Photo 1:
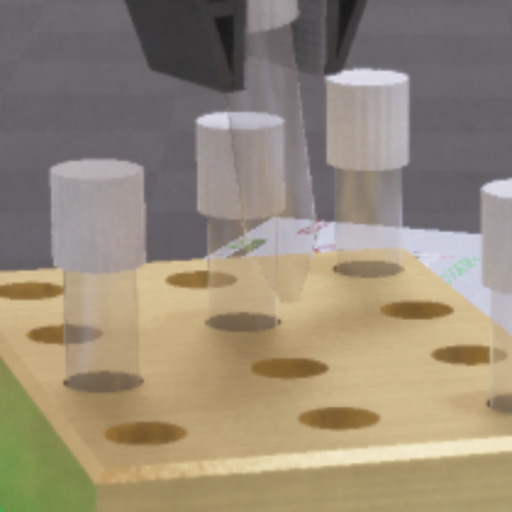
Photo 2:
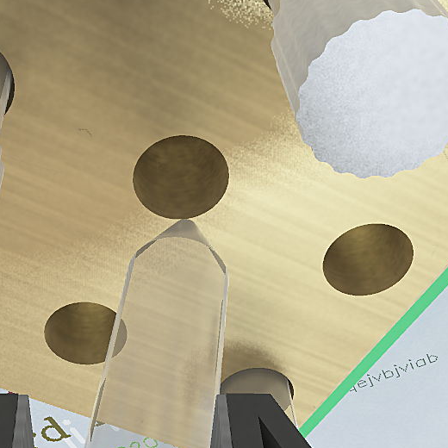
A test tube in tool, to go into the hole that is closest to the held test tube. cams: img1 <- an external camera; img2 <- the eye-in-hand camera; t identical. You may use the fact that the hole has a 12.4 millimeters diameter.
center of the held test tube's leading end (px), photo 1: (290, 300)
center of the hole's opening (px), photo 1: (289, 368)
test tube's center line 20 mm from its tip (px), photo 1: (273, 178)
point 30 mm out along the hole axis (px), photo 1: (286, 179)
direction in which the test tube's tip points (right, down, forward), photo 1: [0.09, 0.89, 0.44]
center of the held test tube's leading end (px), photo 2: (185, 228)
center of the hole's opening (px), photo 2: (180, 178)
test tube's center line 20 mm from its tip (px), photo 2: (167, 338)
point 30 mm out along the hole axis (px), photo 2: (197, 331)
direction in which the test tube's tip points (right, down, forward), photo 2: [0.15, -0.63, 0.76]
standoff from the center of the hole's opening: 10.9 mm
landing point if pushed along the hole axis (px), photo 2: (180, 181)
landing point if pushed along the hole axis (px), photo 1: (290, 368)

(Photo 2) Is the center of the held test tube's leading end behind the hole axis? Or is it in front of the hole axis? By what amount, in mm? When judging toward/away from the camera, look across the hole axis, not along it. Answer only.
behind, 0.4 mm

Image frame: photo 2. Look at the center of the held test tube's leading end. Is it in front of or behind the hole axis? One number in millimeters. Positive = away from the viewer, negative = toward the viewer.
0.4

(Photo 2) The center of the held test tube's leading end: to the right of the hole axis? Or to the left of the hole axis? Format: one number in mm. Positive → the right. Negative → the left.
0.0

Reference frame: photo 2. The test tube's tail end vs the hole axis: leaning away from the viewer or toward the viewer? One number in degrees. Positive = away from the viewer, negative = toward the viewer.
-1

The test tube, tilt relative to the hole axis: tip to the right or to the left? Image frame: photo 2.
right

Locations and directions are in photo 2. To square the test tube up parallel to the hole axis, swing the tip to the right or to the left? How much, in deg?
left, 8 deg

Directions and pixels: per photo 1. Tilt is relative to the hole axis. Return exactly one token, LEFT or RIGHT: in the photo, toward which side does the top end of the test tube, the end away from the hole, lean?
LEFT

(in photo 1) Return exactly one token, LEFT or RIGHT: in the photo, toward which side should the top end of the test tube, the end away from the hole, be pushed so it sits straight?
RIGHT

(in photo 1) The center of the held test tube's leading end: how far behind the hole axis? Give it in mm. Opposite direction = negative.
-0.3
